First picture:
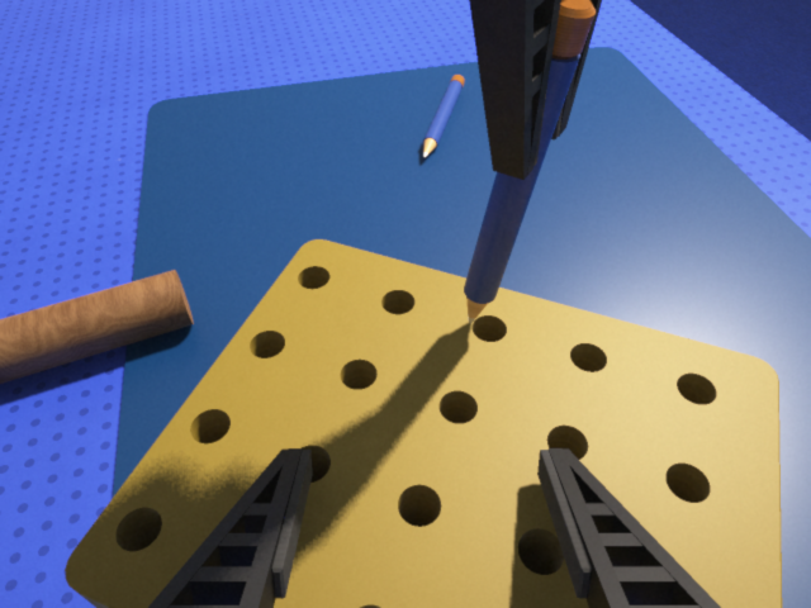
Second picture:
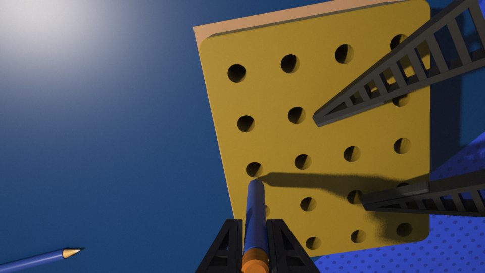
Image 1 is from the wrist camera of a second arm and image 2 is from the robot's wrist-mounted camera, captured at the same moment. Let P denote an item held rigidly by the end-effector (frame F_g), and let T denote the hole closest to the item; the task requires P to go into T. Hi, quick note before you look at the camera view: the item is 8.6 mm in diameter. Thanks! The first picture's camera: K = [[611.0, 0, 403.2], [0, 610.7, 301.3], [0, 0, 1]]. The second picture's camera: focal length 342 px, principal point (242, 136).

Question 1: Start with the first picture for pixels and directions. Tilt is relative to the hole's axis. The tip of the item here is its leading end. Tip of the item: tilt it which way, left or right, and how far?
7° to the right
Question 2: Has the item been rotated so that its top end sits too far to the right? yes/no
yes
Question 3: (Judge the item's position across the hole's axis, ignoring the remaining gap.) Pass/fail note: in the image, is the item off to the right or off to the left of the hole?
Off to the left
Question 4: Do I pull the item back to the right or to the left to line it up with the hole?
right
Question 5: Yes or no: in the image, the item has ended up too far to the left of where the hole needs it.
Yes
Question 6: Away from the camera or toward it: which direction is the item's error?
Away from the camera.
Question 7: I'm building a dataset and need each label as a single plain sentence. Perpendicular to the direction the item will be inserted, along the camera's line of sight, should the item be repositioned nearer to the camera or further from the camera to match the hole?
It should be repositioned nearer to the camera.
